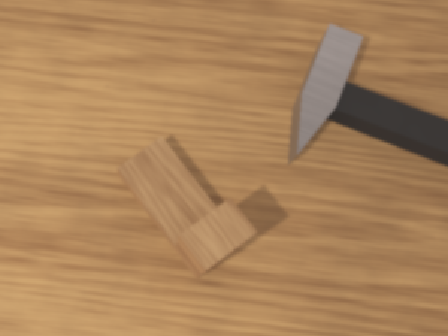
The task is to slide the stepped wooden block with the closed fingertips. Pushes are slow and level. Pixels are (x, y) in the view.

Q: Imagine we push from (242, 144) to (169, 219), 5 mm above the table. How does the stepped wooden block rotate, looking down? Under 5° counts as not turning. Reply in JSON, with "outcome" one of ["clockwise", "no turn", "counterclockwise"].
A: {"outcome": "counterclockwise"}
